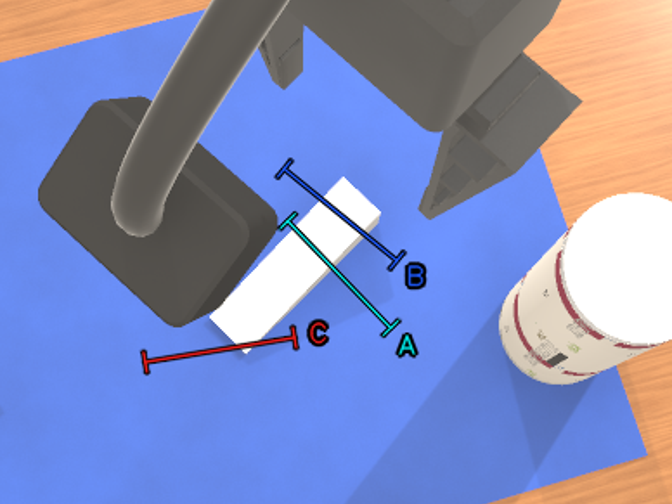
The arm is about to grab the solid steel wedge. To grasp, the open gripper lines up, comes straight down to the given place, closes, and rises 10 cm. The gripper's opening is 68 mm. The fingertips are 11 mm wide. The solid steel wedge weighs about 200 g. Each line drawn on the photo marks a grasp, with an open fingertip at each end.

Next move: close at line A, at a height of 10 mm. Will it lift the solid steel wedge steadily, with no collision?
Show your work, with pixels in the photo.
Open fingertips: (287, 221) and (390, 328)
Way in: clear.
The fingers overlap it by 6 mm from their tips.
Width at the pads: 23 mm
Once gripped, the pads press on it head-on.
Weight: about 200 g
Center of mass: (311, 250), 1 mm horizontally from the middle of where it's gripped
The pads can hold that.
Answer: Yes
